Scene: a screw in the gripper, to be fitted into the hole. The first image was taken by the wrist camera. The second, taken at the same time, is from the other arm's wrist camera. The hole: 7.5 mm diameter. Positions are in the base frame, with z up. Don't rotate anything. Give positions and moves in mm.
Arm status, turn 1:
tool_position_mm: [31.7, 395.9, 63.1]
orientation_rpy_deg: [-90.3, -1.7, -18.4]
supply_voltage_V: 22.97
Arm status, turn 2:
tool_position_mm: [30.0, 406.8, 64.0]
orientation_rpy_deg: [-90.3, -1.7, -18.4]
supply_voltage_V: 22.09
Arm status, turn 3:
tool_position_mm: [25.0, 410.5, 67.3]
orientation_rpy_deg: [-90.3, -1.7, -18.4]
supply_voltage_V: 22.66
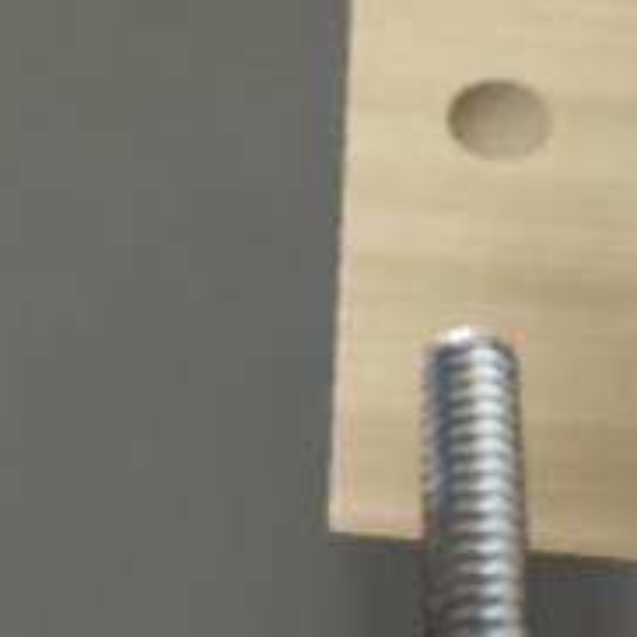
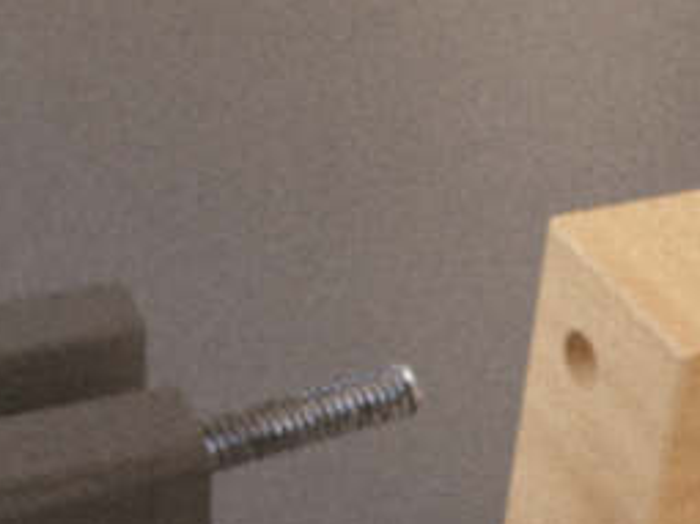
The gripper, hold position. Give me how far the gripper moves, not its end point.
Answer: [0.0, 0.0, 0.0]
